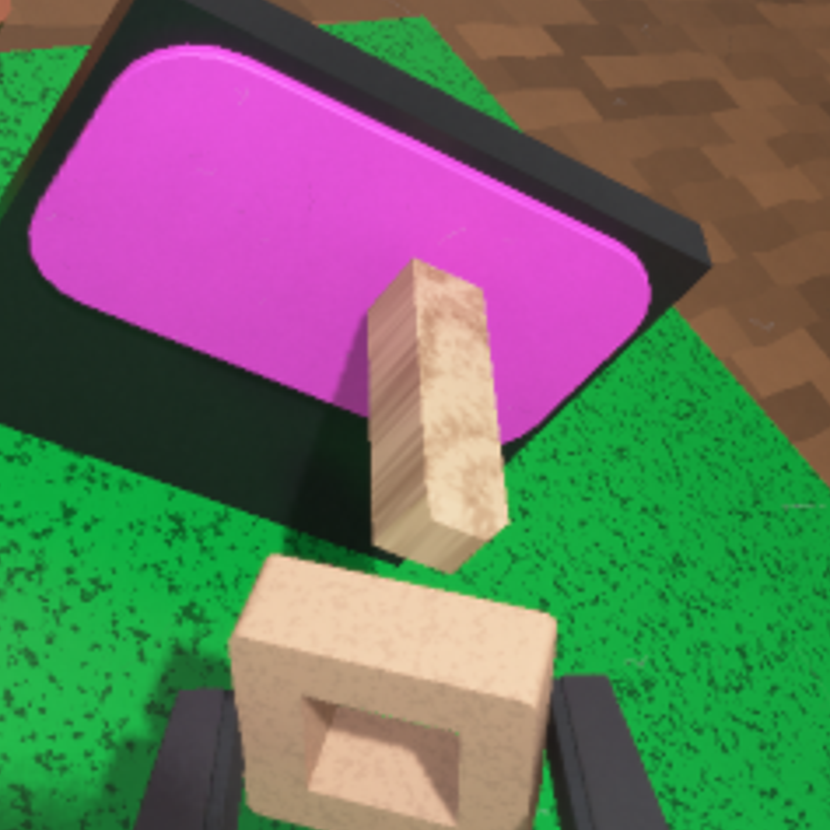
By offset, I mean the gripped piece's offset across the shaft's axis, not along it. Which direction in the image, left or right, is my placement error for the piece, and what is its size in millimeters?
Left, 4.4 mm
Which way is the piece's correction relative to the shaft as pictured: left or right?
Right
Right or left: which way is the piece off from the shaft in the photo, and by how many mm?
Left, 4.4 mm
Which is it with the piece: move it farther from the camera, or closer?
Move it farther from the camera, 3.6 mm.
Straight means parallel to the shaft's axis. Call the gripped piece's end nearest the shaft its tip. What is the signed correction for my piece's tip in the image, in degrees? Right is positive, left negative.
-17.2°
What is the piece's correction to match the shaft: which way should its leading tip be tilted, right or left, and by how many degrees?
Left, 17.2 degrees
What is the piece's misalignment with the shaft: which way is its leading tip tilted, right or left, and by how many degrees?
Right, 17.2 degrees
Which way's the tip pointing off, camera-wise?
Away from the camera.
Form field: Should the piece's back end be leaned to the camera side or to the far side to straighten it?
The back end should be leaned 5.8° to the far side.
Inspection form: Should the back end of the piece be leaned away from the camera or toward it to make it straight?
The back end should be leaned 5.8° away from the camera.
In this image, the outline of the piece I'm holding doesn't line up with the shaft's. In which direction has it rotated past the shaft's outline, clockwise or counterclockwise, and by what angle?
Counterclockwise, 33.7°.
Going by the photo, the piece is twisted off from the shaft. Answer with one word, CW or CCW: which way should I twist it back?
CW
